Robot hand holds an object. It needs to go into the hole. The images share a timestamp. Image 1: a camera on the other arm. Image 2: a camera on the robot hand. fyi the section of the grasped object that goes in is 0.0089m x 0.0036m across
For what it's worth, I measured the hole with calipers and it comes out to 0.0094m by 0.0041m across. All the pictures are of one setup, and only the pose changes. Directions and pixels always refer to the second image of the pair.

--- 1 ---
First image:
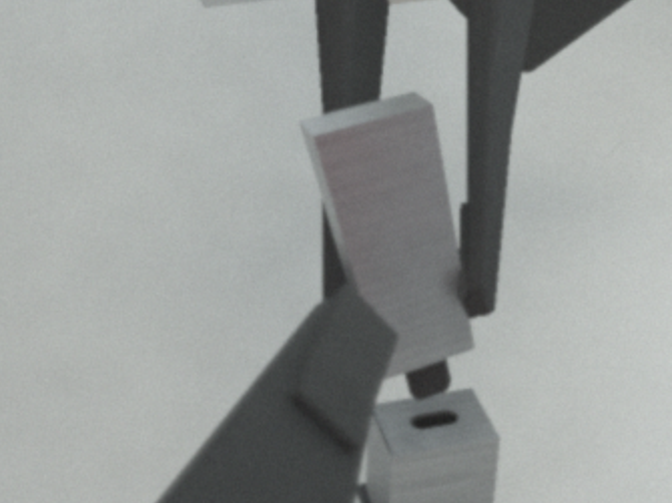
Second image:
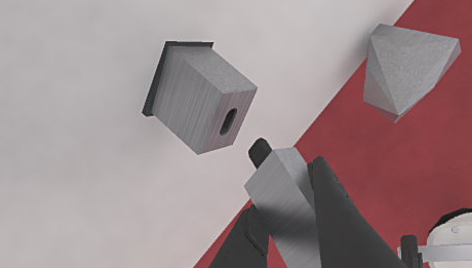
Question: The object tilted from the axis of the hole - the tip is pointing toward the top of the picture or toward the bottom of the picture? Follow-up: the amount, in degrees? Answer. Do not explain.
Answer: up, 16°
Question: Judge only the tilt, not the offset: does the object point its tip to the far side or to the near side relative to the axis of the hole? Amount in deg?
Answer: far side, 3°
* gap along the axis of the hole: 10.4 mm

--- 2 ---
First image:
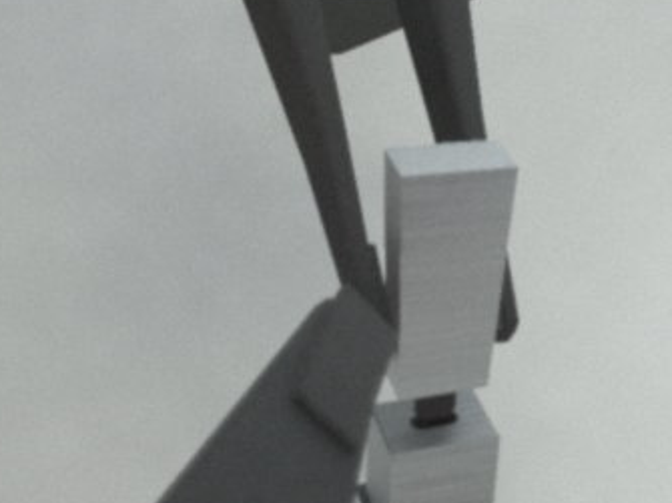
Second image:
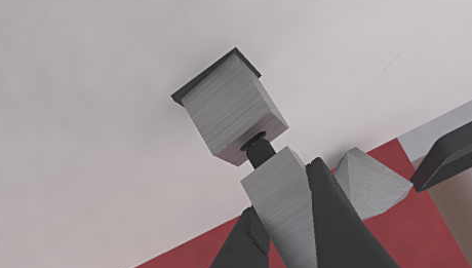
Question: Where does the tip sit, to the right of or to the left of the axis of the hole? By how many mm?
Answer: 0.0 mm
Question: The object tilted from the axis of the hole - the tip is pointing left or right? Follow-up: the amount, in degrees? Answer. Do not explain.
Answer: 0°
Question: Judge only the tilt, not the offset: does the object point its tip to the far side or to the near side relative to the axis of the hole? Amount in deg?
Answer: 0°
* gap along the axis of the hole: 1.5 mm
